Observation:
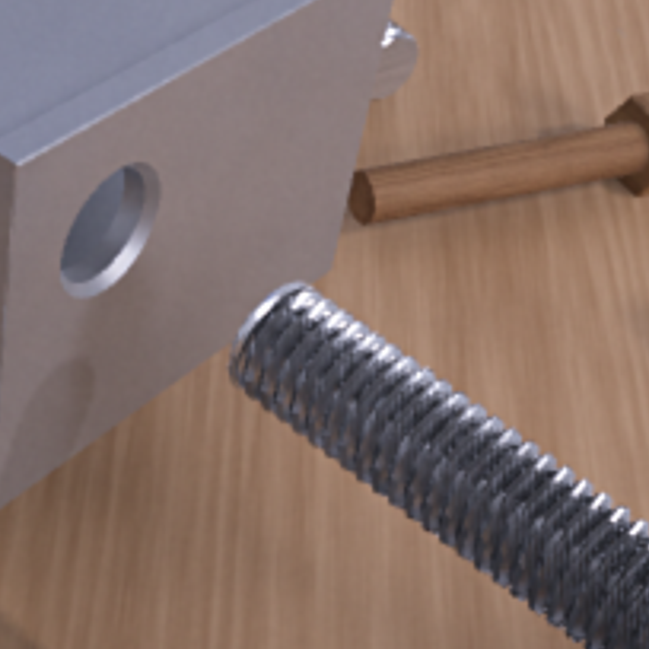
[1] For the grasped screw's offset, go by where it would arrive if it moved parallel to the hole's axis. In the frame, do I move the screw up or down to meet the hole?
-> up
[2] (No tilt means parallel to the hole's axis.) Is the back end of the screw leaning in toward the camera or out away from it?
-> toward
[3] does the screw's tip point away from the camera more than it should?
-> yes
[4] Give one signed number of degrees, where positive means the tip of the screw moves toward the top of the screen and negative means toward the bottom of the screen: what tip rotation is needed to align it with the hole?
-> -4
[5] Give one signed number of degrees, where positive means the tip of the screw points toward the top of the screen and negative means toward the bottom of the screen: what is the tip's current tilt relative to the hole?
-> 4
